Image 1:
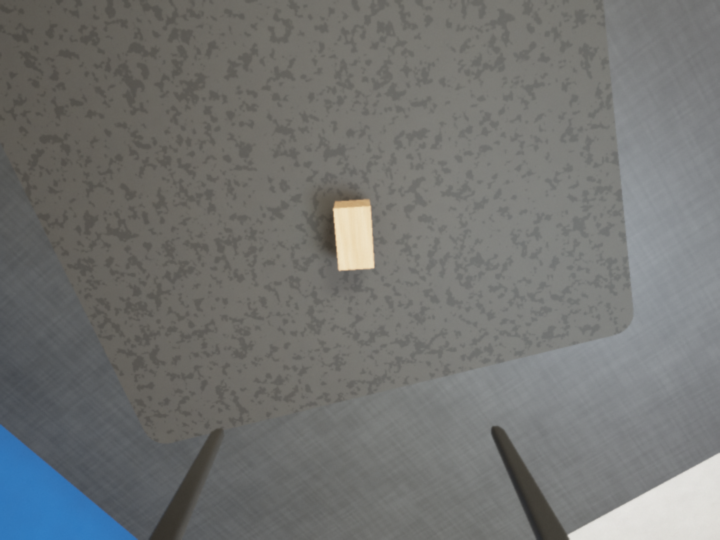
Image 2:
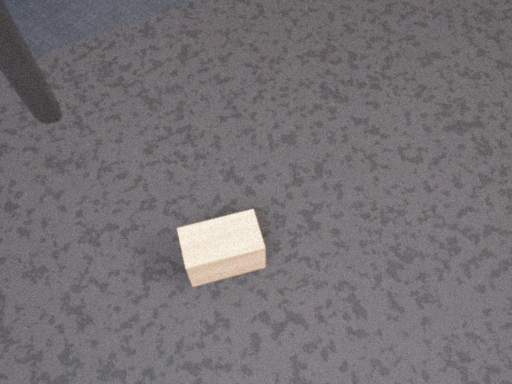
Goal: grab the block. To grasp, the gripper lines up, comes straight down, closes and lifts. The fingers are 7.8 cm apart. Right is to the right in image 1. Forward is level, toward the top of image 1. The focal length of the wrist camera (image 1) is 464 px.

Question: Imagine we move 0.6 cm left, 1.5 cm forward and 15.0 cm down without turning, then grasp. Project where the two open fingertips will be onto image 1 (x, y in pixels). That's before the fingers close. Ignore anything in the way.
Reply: [280, 247] and [413, 246]

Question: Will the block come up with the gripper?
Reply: Yes

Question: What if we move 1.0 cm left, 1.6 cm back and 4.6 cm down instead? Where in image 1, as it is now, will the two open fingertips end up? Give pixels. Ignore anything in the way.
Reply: [232, 392] and [429, 391]

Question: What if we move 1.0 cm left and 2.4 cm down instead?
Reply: [213, 387] and [442, 385]
